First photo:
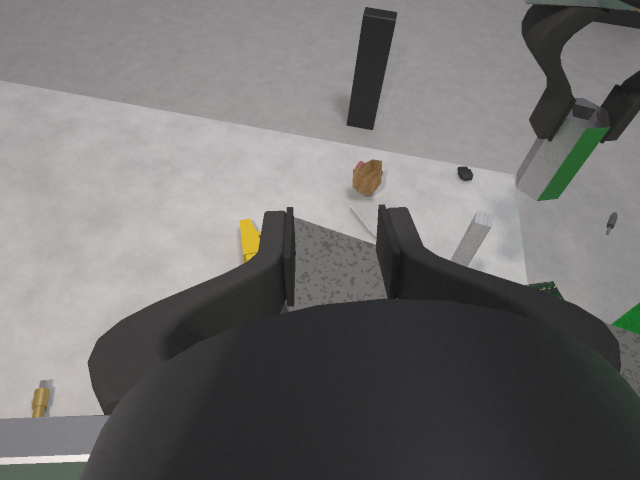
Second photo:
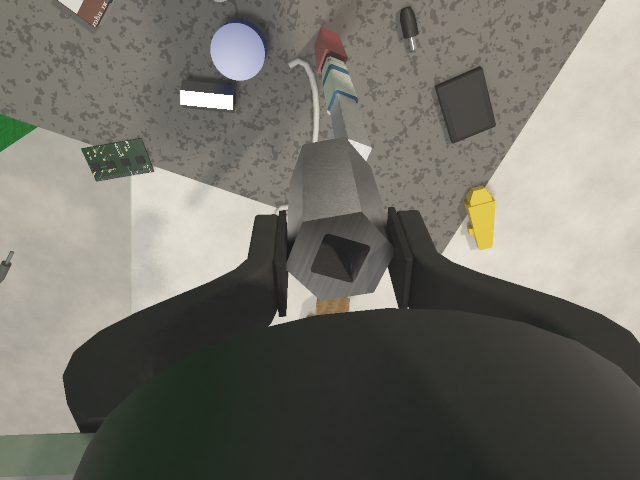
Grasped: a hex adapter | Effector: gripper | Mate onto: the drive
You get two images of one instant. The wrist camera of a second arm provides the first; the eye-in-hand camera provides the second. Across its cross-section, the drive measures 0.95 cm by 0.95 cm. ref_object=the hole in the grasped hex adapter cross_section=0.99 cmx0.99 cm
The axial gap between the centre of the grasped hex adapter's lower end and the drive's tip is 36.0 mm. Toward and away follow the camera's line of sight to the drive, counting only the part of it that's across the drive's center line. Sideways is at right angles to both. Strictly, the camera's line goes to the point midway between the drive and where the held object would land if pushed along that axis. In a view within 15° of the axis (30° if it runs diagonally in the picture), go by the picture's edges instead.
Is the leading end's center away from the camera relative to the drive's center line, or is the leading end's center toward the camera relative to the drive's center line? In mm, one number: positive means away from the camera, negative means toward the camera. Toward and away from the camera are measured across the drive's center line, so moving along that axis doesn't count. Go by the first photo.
-0.5

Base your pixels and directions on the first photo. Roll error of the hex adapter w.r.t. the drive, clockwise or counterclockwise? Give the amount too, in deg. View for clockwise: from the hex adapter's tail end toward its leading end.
1° counterclockwise
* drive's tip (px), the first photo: [484, 219]
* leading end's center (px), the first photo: [536, 185]
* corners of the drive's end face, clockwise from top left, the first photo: [476, 210], [493, 215], [491, 227], [474, 222]
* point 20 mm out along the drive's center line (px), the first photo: [497, 194]
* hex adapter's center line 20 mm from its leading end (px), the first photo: [556, 154]
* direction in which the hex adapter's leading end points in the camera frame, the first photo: [-0.08, 0.61, 0.79]
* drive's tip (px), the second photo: [354, 155]
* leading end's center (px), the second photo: [330, 174]
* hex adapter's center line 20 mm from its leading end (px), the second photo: [333, 207]
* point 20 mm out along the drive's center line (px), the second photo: [360, 178]
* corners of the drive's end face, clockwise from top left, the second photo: [347, 138], [372, 147], [361, 171], [337, 162]
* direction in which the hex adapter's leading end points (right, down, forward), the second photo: [-0.03, -0.54, 0.84]
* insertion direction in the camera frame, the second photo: [-0.03, -0.54, 0.84]
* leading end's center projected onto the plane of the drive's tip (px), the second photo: [325, 131]
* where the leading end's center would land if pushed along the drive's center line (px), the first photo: [506, 231]

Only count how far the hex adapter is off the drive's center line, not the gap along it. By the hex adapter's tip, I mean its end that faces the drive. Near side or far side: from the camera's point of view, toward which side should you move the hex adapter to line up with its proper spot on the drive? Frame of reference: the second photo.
Far side

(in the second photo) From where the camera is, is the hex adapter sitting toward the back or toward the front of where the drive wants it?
front
